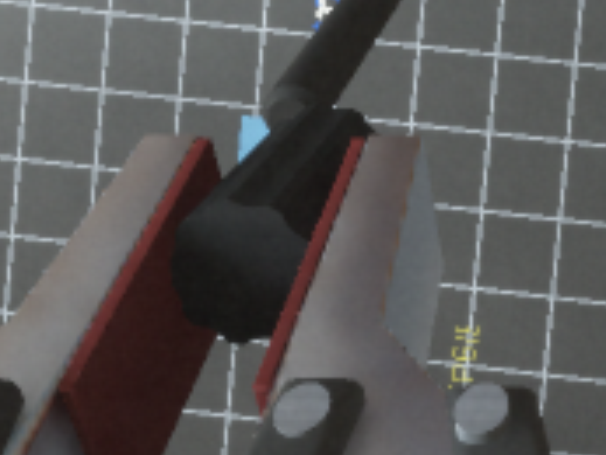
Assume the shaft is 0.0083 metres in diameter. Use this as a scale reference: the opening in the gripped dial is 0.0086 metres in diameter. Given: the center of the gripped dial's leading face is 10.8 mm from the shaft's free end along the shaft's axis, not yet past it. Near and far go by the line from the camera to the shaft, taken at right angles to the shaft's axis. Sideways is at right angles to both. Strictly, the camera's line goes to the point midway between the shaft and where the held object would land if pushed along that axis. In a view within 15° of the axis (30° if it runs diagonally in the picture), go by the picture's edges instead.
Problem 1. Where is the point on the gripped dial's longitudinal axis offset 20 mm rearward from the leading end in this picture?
(255, 257)
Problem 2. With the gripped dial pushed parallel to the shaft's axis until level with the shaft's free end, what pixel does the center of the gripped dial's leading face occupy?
(358, 116)
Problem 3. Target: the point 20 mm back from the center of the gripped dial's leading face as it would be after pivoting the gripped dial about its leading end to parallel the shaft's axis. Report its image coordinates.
(265, 274)
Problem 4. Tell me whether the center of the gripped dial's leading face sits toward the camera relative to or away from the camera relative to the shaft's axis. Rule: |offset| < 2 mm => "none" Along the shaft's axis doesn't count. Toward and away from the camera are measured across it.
toward
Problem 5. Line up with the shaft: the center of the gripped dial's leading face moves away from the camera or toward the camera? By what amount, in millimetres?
away, 5 mm
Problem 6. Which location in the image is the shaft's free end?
(289, 118)
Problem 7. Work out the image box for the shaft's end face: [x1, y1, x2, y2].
[267, 98, 311, 138]
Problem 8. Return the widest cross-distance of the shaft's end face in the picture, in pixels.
45 px
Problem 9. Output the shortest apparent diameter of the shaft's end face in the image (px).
38 px
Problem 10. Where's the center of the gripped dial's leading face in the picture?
(330, 164)
